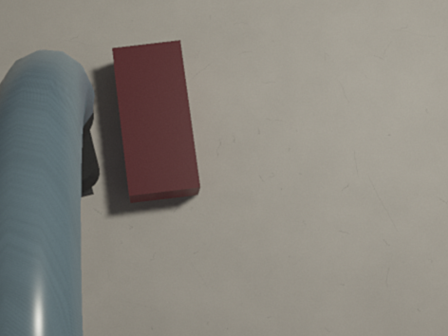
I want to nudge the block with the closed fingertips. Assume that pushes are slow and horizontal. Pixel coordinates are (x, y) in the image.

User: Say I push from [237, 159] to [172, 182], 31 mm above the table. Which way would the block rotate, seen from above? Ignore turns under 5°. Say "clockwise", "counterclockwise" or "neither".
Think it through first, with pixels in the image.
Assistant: In the image, it goes mostly left.
The center of mass is at [155, 121].
The push's line passes below the center of mass.
Pushing left, below the center of mass, turns it clockwise.
Answer: clockwise
